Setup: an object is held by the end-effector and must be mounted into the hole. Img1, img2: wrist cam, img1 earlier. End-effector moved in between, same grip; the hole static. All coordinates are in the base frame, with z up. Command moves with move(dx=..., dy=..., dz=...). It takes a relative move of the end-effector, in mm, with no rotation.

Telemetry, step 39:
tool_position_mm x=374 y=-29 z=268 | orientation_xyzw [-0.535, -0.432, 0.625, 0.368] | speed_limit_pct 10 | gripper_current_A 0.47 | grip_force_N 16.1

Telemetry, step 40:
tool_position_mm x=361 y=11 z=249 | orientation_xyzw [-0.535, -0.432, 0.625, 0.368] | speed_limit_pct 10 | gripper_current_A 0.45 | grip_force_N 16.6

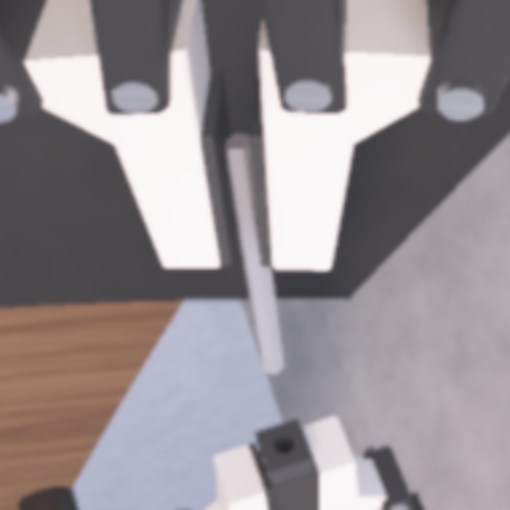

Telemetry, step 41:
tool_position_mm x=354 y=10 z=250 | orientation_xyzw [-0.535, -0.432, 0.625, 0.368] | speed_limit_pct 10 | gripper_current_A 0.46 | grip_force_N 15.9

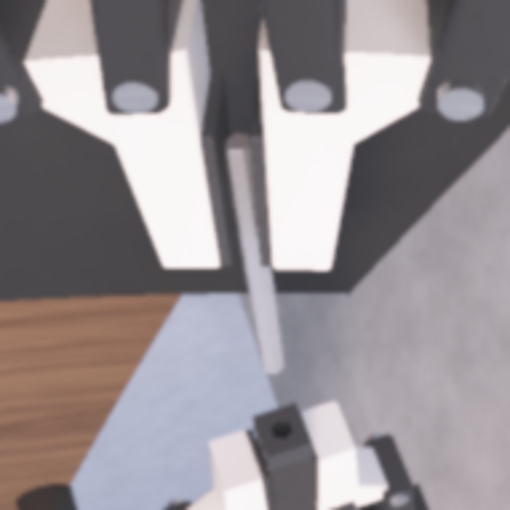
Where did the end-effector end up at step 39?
x=374 y=-29 z=268
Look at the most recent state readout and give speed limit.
10%
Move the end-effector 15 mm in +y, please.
move(dx=0, dy=15, dz=0)
